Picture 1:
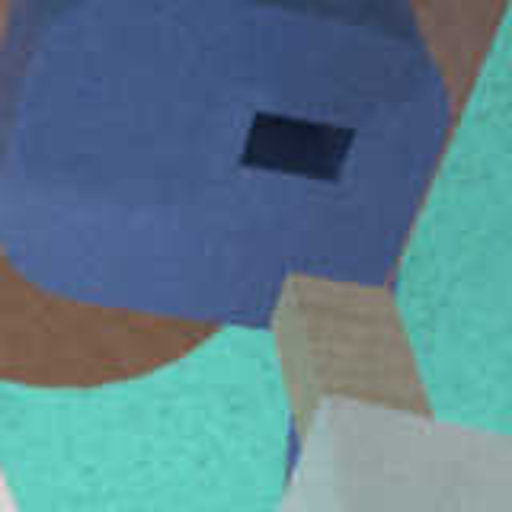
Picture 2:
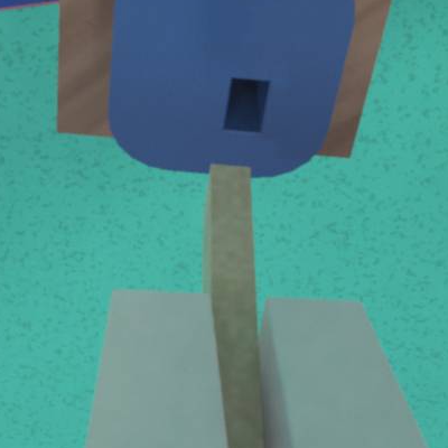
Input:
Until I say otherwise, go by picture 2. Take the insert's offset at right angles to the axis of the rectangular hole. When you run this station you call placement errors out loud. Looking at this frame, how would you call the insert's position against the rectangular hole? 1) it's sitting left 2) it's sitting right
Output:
1

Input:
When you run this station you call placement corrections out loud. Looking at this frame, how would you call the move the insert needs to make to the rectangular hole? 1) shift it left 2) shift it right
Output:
2
